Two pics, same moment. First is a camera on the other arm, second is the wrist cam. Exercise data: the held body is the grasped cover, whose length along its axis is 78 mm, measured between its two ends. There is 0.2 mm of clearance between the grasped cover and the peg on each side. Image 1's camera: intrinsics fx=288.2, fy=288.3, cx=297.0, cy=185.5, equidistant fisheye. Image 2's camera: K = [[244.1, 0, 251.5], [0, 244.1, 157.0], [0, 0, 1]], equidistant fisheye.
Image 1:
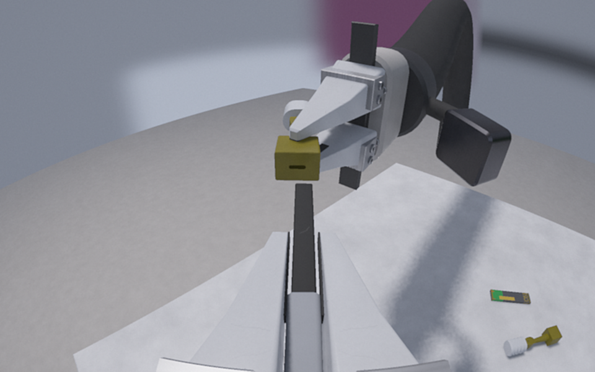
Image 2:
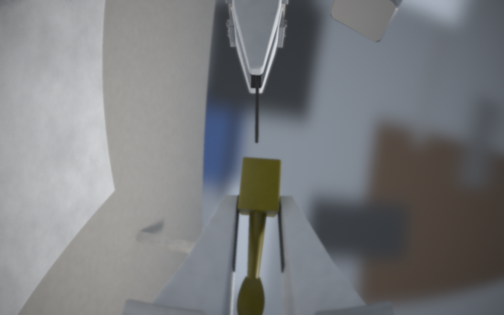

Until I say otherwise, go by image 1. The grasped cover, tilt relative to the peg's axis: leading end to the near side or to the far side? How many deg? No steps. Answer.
Near side, 3 deg
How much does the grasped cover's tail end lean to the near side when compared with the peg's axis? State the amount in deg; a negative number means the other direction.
-3
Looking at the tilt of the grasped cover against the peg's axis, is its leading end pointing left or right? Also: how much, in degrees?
0 deg
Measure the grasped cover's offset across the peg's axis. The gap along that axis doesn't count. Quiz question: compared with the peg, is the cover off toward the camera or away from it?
Toward it
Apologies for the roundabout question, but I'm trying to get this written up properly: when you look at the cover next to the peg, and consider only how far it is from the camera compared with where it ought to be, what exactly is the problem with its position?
It's too close to the camera
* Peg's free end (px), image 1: [303, 184]
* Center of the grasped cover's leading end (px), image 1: [297, 167]
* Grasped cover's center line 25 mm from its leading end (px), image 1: [298, 142]
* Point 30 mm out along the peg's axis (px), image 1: [303, 147]
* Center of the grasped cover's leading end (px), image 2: [261, 166]
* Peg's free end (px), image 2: [256, 140]
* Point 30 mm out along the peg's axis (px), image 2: [255, 222]
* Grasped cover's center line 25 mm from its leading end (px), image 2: [256, 235]
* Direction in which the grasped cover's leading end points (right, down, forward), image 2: [0.08, -0.94, 0.34]
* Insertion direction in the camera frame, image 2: [0.02, -0.94, 0.34]
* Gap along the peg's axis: 9.3 mm
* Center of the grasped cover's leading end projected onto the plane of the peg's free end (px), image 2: [261, 143]
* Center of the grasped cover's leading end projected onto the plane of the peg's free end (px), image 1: [296, 180]
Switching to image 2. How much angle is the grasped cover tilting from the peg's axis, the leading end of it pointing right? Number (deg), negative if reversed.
3
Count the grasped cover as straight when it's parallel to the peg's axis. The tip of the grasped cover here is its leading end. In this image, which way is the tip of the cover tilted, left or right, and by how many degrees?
Right, 3 degrees
